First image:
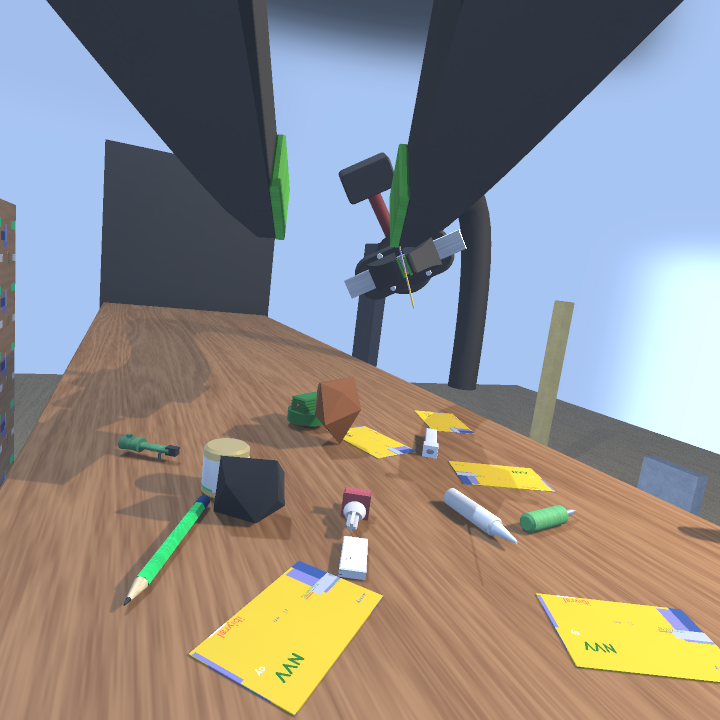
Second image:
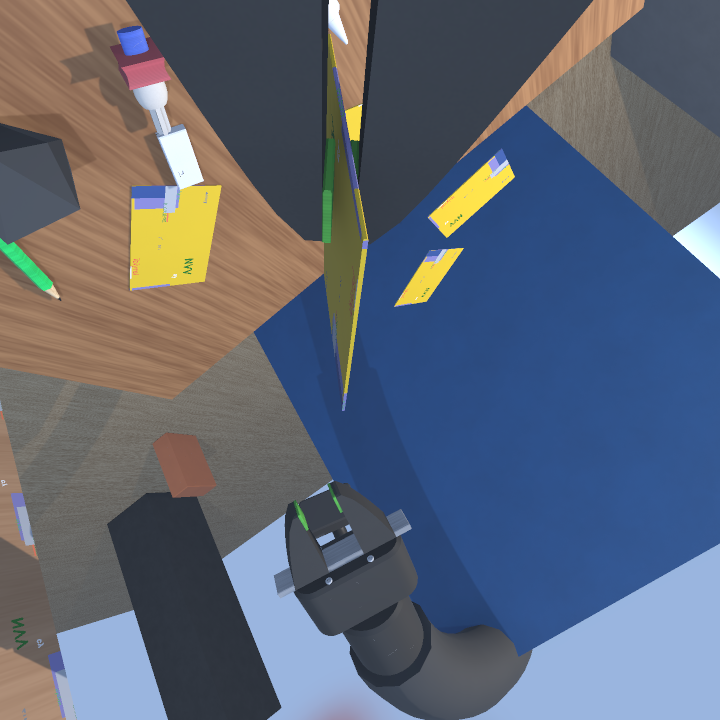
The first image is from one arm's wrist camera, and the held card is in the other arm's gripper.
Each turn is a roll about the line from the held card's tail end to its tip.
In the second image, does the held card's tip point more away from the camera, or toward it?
Away

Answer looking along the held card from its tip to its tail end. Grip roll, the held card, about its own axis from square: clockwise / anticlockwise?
Clockwise
